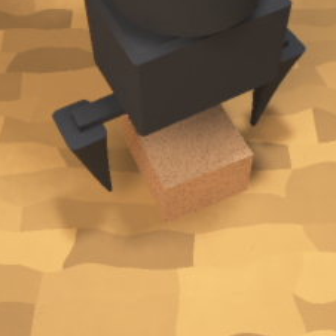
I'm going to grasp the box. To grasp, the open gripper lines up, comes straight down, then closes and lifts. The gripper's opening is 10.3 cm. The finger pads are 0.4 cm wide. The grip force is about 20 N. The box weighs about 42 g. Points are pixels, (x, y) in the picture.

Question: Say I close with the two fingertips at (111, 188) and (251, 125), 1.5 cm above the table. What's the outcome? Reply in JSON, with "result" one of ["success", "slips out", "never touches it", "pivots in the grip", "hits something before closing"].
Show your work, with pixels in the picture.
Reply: Way in: clear.
The fingers overlap it by 2.6 cm from their tips.
Width at the pads: 5.7 cm
Once gripped, the pads press on it head-on.
Weight: about 42 g
Center of mass: (184, 146), 0.3 cm horizontally from the middle of where it's gripped
The pads can hold that.
Answer: {"result": "success"}
